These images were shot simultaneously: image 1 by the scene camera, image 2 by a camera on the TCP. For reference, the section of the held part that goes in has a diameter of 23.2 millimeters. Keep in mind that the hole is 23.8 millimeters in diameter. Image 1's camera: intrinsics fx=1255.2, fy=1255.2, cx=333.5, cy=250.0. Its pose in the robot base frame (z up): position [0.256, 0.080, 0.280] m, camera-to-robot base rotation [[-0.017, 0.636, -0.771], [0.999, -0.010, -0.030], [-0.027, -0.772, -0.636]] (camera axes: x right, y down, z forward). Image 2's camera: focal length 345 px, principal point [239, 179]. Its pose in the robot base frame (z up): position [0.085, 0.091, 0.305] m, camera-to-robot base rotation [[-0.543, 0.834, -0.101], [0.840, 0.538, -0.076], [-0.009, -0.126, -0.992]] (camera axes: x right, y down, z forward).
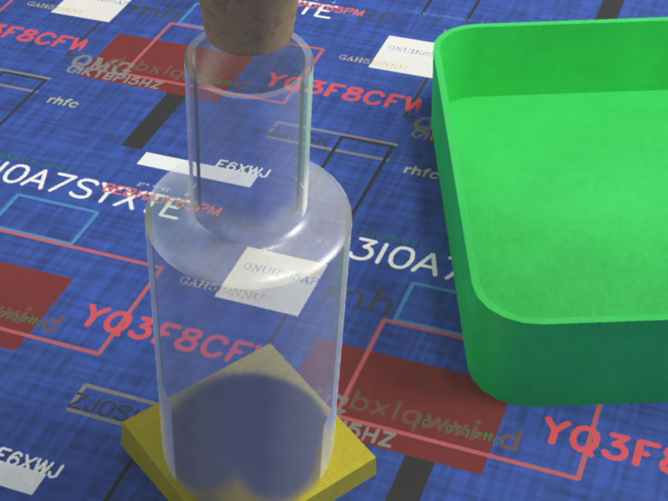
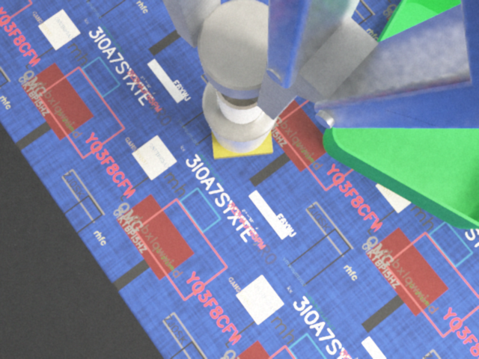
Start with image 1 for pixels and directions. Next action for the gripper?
It's lined up and straight, so push it straight in.
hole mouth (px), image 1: [249, 58]
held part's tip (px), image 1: [248, 29]
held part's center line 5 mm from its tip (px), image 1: [248, 9]
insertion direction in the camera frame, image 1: [-0.05, 0.70, 0.71]
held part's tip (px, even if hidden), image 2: [242, 77]
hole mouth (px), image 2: [242, 82]
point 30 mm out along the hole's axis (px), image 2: [243, 61]
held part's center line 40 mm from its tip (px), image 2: [243, 44]
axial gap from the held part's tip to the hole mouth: 7.3 mm
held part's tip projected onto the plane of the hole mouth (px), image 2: [242, 82]
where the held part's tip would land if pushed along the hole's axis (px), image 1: [248, 58]
